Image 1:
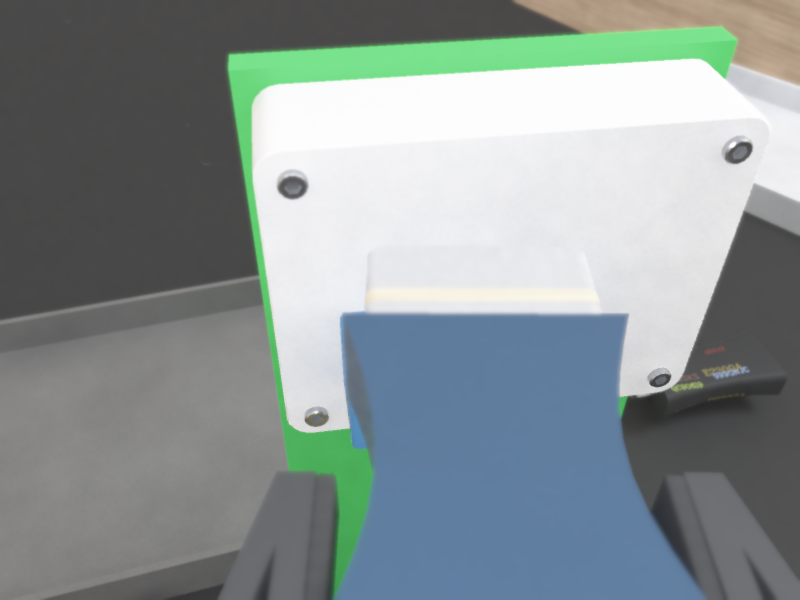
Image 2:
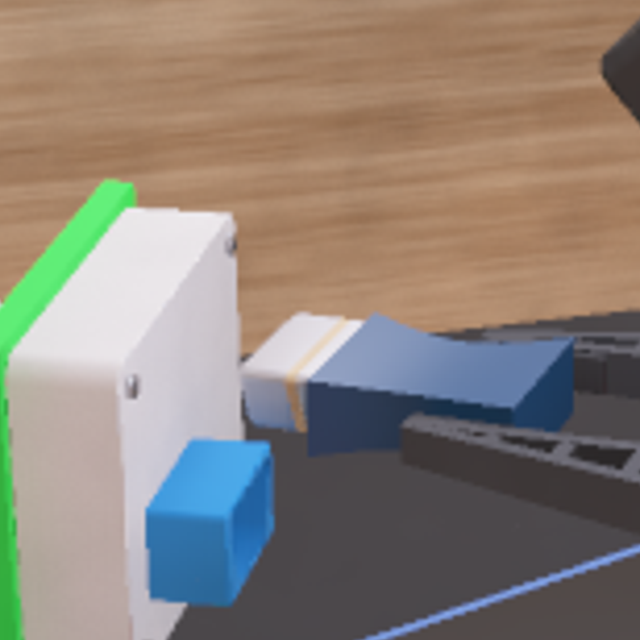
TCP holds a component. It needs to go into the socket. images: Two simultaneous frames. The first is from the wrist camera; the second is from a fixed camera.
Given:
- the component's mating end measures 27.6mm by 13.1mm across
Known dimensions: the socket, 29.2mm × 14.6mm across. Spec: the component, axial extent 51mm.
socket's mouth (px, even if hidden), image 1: [450, 405]
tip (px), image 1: [472, 282]
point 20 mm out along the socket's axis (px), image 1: [478, 511]
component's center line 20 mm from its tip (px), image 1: [485, 396]
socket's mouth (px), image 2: [251, 524]
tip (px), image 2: [268, 373]
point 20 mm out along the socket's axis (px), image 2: [360, 532]
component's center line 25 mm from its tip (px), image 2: [402, 391]
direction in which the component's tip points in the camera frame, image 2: [-0.93, -0.13, 0.35]
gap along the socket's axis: 4 mm
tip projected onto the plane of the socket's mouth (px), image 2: [246, 371]
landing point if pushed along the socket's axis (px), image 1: [466, 264]
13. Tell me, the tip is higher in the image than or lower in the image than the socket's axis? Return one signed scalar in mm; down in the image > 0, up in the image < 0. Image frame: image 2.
-27
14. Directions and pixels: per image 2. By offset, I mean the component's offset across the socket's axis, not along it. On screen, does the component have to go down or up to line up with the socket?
Down
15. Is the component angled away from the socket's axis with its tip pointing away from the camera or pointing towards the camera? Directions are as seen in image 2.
away
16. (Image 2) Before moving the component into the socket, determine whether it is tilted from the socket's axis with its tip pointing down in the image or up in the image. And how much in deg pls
4° up
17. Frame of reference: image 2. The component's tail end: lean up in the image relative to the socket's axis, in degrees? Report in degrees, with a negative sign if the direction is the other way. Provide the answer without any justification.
-4
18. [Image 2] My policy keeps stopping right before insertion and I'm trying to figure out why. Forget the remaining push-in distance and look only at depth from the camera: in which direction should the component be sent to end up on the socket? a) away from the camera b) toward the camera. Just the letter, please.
a
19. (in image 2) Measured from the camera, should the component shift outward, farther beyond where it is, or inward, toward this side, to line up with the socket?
Outward
